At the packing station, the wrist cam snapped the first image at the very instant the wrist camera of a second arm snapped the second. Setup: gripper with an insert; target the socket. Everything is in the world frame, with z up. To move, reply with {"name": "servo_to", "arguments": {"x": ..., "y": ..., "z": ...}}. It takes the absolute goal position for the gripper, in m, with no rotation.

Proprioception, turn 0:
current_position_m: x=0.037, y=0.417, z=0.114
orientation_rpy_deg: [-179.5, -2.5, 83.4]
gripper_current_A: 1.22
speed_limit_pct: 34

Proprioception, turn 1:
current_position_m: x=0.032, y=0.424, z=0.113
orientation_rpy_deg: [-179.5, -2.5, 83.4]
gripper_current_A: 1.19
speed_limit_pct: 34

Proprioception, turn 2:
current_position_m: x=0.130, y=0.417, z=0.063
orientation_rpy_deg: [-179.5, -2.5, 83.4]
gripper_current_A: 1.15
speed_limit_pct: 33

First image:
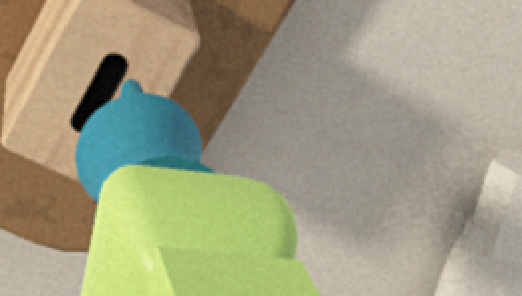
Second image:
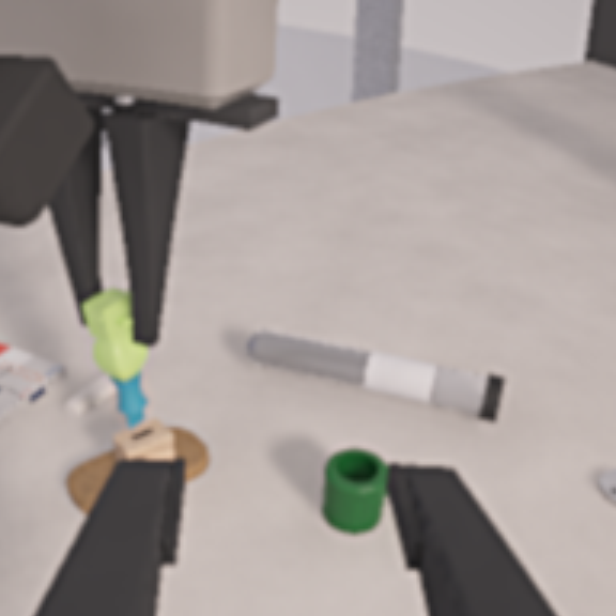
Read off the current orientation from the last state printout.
[-179.5, -2.5, 83.4]
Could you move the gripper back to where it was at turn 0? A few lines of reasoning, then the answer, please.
Now at x=0.130, y=0.417, z=0.063
Move by x=-0.093, y=0.000, z=0.051
x: 0.130 - 0.093 = 0.037
y: 0.417 + 0.000 = 0.417
z: 0.063 + 0.051 = 0.114
=> {"name": "servo_to", "arguments": {"x": 0.037, "y": 0.417, "z": 0.114}}
